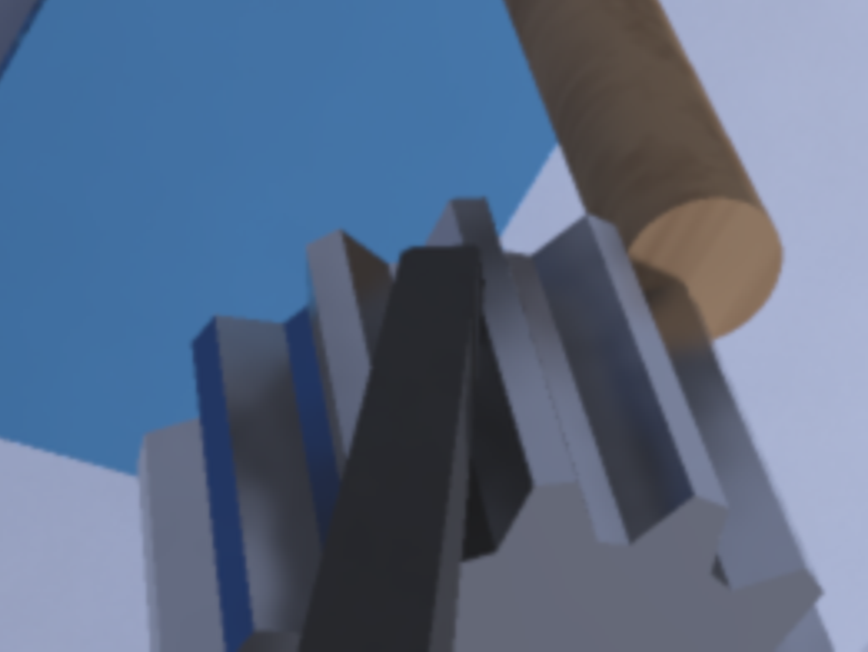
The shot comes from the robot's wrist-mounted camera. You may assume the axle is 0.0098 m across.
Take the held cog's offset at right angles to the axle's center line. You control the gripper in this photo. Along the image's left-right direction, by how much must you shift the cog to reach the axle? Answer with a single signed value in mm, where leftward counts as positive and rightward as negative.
-17 mm
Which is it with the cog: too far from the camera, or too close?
Too far from the camera, 5 mm.
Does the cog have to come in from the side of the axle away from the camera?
Yes
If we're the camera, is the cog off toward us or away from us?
away from us
